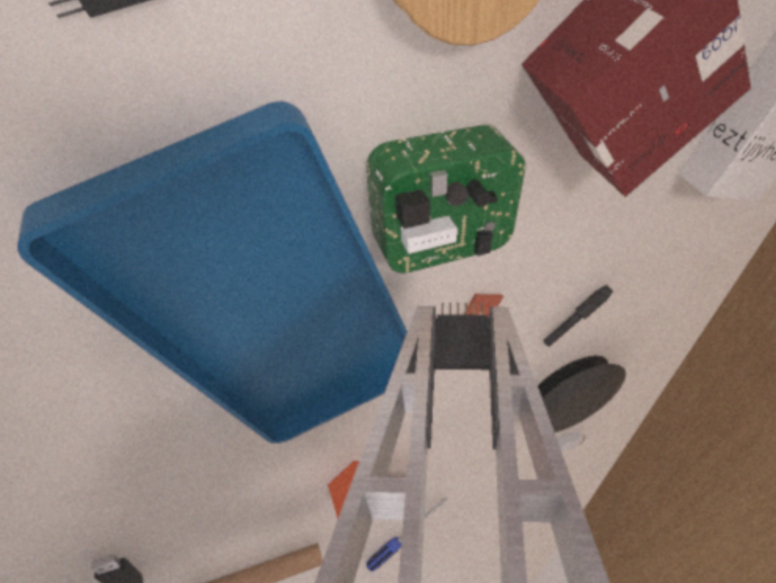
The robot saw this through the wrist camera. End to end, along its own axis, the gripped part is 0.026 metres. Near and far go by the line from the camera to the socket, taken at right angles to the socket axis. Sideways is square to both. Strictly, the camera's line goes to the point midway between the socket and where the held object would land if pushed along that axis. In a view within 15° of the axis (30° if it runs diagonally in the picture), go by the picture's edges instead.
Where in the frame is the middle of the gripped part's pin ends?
[462, 303]
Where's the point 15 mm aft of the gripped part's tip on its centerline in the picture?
[462, 338]
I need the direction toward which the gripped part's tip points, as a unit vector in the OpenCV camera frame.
[0.01, -0.75, 0.67]
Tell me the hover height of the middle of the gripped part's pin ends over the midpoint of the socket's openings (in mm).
34.0
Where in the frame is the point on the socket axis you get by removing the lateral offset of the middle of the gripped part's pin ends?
[471, 303]
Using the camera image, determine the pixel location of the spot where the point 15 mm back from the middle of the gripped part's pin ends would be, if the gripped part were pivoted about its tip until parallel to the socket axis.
[482, 336]
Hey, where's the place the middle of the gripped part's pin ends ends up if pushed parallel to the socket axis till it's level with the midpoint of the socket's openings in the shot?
[423, 239]
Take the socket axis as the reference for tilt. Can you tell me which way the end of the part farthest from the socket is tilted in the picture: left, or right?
Left
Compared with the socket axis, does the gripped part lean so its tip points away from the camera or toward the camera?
away
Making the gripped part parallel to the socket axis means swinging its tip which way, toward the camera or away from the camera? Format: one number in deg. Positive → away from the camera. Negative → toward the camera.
-12.4
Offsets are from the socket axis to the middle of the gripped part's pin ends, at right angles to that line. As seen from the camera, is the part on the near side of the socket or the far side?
near
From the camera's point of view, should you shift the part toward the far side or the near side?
The far side
